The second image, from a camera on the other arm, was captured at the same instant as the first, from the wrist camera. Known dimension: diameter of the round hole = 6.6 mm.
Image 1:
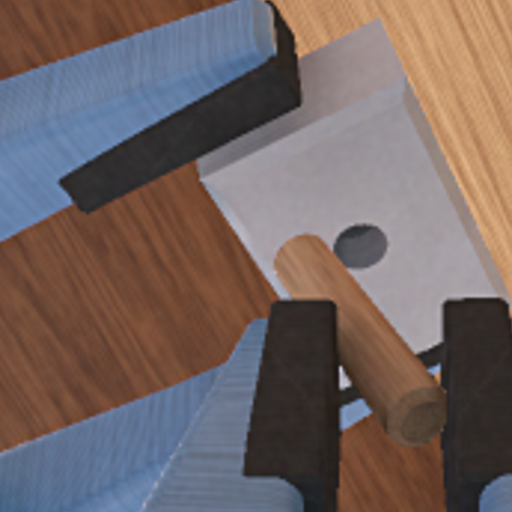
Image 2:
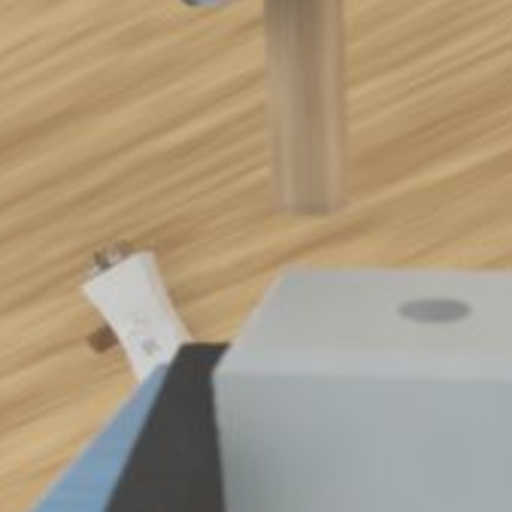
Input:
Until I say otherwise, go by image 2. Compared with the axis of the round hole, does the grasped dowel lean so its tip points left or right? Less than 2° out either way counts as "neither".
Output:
neither
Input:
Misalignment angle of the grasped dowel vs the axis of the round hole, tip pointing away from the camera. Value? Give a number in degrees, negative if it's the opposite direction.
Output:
-13
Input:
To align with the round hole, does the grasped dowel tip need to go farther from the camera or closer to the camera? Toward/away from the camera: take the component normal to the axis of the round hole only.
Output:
Farther
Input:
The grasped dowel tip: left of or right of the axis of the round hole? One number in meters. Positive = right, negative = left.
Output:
-0.0102
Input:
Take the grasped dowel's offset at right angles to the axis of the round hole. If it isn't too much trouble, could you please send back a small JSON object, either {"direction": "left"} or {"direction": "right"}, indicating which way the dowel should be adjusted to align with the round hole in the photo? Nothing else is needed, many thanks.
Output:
{"direction": "right"}
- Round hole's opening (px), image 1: [360, 247]
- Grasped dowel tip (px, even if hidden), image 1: [299, 256]
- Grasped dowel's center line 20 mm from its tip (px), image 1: [371, 352]
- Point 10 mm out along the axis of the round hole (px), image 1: [377, 299]
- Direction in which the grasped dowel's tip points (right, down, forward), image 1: [-0.41, -0.53, 0.74]
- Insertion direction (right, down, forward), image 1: [-0.22, -0.66, 0.72]
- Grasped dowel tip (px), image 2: [311, 215]
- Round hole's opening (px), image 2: [435, 310]
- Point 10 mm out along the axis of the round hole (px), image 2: [434, 197]
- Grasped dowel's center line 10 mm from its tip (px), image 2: [306, 89]
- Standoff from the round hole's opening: 0.0095 m
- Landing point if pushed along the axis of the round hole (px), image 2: [316, 327]
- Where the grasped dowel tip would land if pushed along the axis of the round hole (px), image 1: [286, 206]
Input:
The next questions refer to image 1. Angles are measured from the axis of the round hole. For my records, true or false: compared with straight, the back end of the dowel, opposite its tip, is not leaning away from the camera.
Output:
True
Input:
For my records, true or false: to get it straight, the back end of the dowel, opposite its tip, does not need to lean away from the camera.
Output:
False
